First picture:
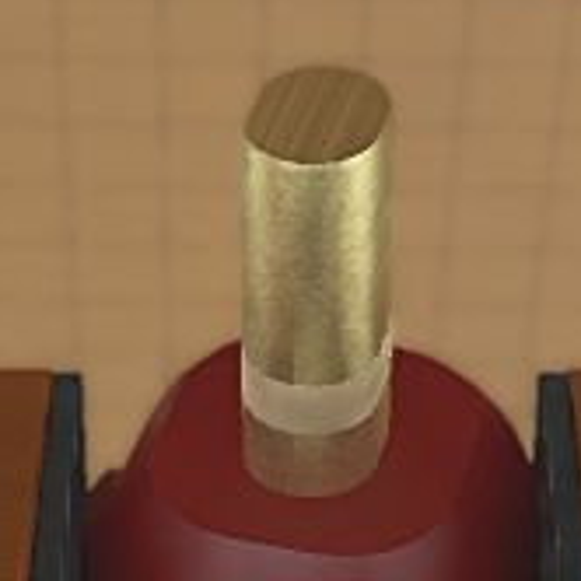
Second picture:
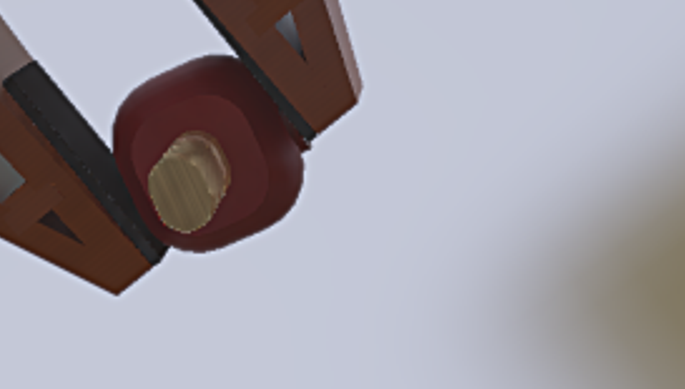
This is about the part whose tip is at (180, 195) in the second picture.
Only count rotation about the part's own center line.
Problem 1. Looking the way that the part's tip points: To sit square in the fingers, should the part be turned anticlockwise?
No
